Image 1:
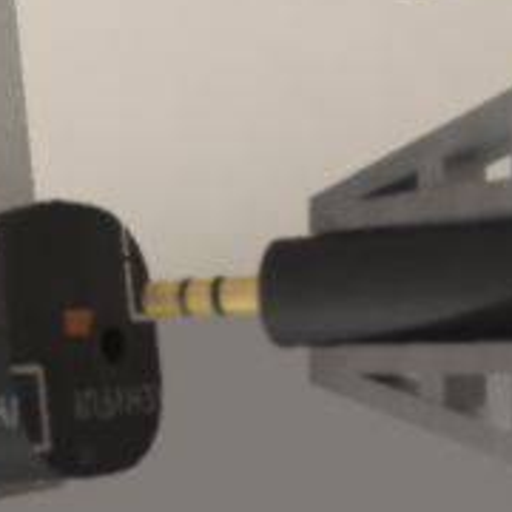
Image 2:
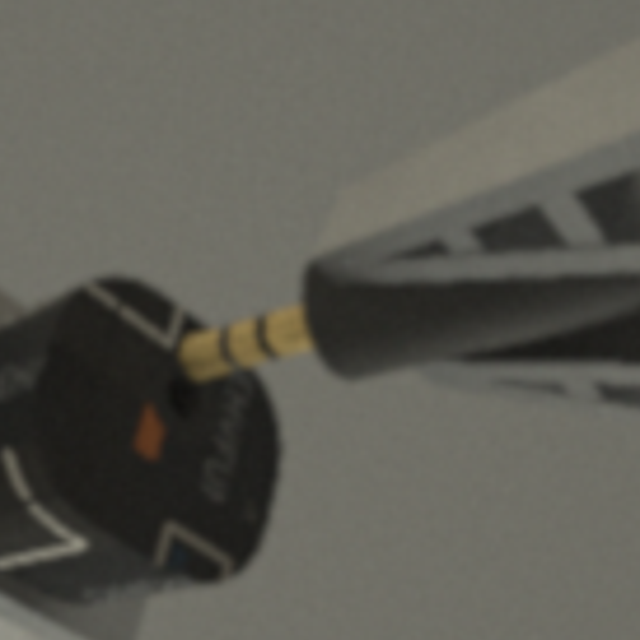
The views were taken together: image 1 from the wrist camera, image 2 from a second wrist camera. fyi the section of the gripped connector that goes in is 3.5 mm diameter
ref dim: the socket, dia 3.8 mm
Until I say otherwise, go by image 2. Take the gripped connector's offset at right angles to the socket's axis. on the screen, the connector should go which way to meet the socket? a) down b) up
a
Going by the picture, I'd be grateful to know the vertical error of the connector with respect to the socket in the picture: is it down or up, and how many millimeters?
Up, 2.8 mm
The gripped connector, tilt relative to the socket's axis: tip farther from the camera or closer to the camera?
Closer
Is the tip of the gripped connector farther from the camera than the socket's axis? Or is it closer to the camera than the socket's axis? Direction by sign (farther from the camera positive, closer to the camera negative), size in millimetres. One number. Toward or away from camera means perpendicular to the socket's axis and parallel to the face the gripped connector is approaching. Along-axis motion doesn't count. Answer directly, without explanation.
-2.6
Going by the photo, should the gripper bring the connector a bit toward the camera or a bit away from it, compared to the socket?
A bit away from the camera, 2.6 mm.
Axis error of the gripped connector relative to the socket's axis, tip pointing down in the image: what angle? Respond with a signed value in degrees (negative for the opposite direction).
-3
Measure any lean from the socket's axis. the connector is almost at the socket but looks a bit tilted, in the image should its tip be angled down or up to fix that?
its tip should be angled down.
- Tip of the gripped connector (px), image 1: [149, 299]
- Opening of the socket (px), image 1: [113, 344]
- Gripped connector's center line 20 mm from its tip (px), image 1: [346, 290]
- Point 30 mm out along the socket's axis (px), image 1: [406, 300]
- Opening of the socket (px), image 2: [183, 397]
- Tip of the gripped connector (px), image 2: [190, 358]
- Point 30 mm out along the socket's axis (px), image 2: [491, 298]
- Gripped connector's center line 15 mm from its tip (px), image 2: [350, 313]
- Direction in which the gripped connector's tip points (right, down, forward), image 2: [-0.75, 0.20, 0.63]
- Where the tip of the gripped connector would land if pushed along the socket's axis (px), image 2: [151, 372]
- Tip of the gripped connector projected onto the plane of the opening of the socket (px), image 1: [110, 305]
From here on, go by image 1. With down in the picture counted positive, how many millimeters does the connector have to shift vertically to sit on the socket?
3.8 mm
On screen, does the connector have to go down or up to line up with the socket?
Down
